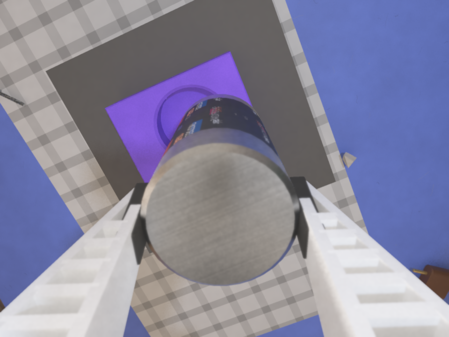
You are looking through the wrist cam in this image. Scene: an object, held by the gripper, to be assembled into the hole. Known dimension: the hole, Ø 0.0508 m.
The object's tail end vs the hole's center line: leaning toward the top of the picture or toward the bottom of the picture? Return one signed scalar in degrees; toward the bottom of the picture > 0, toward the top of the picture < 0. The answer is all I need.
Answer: 1
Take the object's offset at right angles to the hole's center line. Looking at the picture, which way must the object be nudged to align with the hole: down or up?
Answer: Down
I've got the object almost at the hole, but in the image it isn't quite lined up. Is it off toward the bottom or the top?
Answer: top
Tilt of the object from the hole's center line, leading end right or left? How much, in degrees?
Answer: 0 degrees
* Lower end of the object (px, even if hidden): [221, 136]
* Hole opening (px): [192, 124]
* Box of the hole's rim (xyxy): [156, 87, 229, 159]
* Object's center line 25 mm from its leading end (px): [221, 148]
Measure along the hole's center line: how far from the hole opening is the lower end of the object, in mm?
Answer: Hard to tell from nearly end-on: about 25 to 52 mm. A look from the side would settle it.
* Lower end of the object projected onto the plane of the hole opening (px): [221, 121]
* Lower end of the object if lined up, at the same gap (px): [187, 139]
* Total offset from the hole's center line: 20.1 mm
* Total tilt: 1 degree
